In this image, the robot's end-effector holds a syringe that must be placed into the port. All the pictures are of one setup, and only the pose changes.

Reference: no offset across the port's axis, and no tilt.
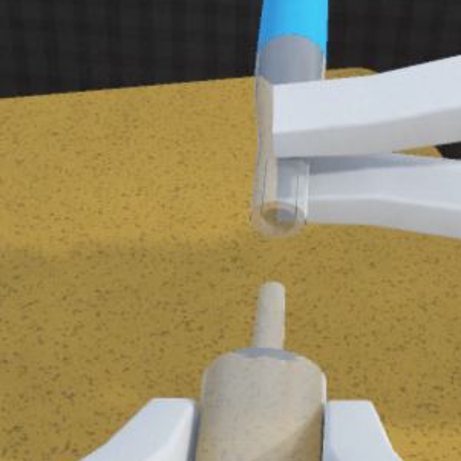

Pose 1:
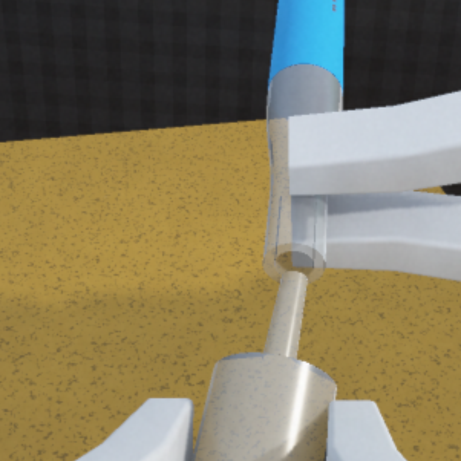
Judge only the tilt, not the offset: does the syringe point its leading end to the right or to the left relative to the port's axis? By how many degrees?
Right, 6.4°
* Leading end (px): x=294, y=277
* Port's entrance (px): x=294, y=264
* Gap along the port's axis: 0.7 mm
